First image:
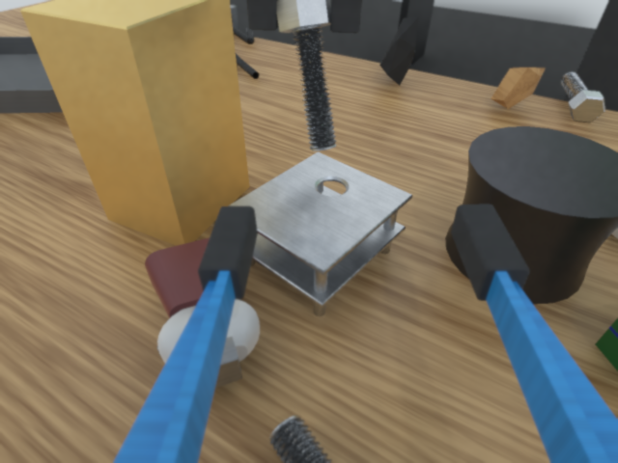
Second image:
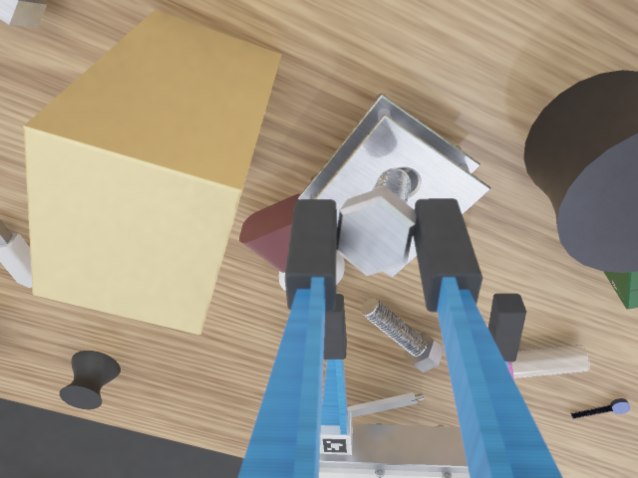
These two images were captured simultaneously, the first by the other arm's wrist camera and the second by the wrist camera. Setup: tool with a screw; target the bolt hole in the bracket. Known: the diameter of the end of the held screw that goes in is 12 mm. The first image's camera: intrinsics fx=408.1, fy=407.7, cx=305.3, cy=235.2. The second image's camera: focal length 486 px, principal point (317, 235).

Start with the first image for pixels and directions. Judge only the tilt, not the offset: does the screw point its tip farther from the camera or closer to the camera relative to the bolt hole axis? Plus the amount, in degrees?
19° closer
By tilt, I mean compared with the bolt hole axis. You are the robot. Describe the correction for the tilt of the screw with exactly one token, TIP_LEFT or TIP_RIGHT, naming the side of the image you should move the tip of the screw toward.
TIP_LEFT
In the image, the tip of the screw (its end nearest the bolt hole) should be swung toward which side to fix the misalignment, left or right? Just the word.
left
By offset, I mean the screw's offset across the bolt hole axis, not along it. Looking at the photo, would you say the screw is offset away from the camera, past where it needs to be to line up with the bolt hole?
Yes
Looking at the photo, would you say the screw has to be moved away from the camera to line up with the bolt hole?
No
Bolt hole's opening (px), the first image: (331, 185)
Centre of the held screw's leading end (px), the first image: (323, 147)
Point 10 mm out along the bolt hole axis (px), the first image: (332, 166)
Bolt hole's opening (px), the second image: (402, 183)
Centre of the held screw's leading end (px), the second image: (394, 184)
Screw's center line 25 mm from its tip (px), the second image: (386, 203)
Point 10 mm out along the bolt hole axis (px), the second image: (404, 198)
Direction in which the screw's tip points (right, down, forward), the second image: [0.24, -0.33, 0.91]
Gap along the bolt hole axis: 13.5 mm
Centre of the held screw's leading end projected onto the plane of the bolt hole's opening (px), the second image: (391, 164)
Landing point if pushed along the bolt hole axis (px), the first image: (322, 174)
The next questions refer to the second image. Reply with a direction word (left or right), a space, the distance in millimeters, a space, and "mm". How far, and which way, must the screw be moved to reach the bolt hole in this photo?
right 2.9 mm
